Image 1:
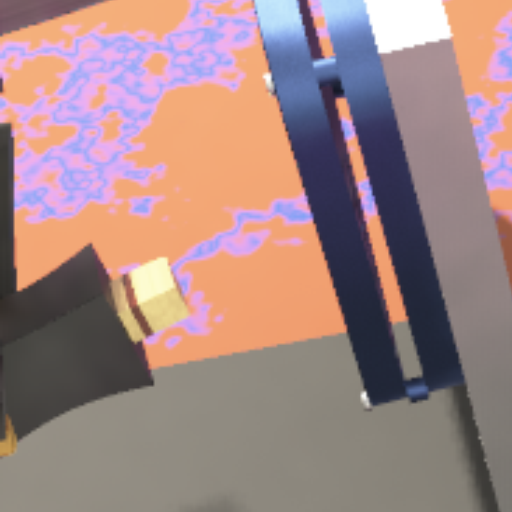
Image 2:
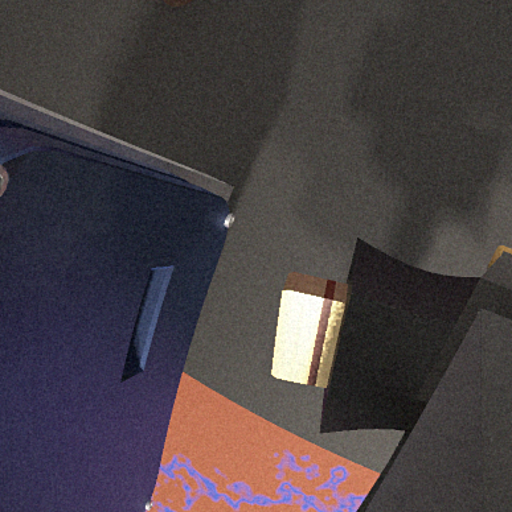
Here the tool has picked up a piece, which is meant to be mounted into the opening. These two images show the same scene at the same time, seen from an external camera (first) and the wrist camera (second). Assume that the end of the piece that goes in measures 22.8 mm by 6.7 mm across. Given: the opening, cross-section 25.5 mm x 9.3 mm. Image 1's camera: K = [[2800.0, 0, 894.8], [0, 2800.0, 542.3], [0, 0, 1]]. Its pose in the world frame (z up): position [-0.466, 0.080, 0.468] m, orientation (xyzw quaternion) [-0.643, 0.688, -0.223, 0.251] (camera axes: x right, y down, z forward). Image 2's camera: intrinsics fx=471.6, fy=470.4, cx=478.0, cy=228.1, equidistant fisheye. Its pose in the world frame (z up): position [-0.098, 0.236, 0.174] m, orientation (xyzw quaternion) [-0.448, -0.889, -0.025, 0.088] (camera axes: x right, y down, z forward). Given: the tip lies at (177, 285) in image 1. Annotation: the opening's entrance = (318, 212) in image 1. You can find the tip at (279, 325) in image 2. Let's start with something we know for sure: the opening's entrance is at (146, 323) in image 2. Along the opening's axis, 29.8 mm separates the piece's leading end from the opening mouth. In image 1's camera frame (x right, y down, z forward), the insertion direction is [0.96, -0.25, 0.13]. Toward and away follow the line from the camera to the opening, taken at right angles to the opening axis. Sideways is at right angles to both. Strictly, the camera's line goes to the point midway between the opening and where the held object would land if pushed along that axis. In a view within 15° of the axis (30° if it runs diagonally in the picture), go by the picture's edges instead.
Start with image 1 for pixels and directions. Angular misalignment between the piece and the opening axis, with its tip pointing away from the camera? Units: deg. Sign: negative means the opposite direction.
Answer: 2
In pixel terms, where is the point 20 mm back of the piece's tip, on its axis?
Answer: (84, 330)
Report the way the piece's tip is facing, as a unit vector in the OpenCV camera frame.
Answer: [0.88, -0.45, 0.13]
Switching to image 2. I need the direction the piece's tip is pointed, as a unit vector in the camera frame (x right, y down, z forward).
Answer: [-0.93, -0.23, -0.29]
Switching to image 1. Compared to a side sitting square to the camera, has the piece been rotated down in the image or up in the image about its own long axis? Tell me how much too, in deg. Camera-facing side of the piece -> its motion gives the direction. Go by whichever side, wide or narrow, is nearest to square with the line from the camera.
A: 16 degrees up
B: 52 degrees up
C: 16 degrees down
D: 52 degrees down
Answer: C
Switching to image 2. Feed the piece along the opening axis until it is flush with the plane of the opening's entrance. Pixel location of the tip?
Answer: (158, 266)
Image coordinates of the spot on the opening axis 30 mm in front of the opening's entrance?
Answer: (262, 382)
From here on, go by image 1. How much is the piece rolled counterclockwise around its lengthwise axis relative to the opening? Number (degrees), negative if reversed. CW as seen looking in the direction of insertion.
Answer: 26
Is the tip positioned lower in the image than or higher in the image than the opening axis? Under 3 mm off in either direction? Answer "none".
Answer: lower
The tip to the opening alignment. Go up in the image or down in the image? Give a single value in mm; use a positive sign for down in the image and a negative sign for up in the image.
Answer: -7
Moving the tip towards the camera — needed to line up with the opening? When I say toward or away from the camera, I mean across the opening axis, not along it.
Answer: no
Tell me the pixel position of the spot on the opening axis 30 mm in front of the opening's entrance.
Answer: (171, 247)
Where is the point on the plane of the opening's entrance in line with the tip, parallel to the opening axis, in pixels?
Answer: (326, 249)
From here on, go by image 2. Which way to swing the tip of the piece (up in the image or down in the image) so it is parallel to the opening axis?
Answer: up
